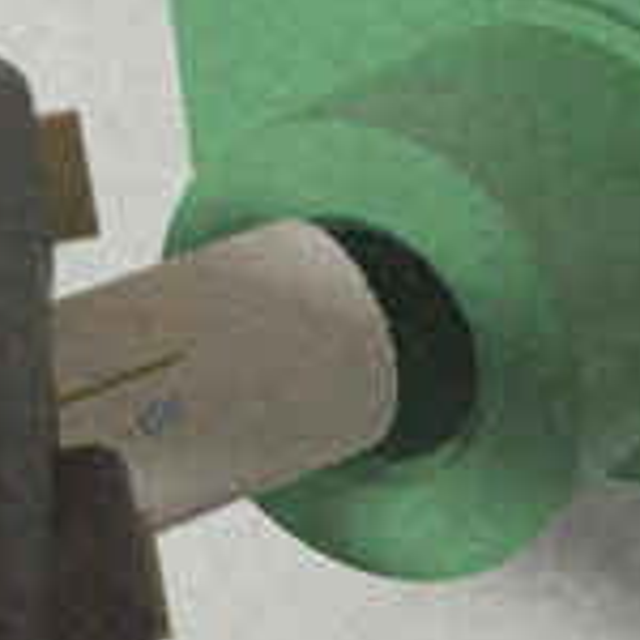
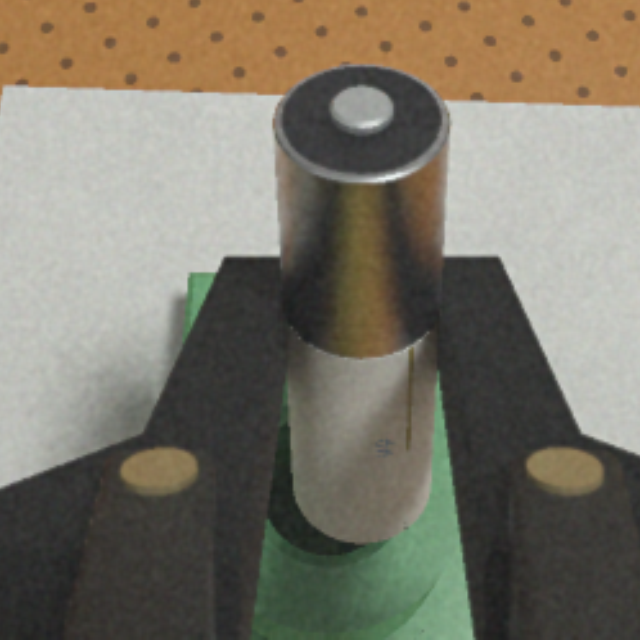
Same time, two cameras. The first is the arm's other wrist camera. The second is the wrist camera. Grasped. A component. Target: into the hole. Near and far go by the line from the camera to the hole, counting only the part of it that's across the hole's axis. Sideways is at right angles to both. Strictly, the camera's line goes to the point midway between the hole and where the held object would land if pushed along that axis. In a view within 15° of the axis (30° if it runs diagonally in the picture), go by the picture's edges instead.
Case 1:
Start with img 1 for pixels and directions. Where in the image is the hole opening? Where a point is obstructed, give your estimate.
(355, 352)
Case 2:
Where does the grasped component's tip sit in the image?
(326, 331)
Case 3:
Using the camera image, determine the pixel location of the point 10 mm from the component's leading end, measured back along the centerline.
(188, 384)
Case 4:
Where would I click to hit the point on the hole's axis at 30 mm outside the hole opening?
(60, 552)
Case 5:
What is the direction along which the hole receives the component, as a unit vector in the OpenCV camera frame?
[0.65, -0.21, 0.73]
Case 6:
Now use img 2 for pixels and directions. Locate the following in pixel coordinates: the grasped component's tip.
(362, 481)
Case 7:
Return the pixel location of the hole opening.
(329, 476)
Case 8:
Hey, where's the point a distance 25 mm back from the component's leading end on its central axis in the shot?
(361, 322)
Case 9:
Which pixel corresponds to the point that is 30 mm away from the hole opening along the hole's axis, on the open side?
(334, 406)
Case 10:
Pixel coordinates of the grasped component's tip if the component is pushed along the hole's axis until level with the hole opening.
(360, 490)
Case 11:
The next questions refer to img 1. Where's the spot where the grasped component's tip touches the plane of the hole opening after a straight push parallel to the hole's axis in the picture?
(368, 303)
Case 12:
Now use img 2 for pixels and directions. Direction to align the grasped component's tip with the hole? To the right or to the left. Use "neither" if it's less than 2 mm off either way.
left
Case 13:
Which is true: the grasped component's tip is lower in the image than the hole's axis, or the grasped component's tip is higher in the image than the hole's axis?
lower
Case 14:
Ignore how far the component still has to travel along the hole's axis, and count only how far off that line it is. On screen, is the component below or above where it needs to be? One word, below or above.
below
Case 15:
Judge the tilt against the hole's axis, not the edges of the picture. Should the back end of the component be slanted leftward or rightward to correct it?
It should be slanted rightward.
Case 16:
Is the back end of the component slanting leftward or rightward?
It slants leftward.
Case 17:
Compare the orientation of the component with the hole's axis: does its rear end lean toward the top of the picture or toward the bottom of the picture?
up
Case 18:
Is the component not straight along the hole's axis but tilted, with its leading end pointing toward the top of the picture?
no
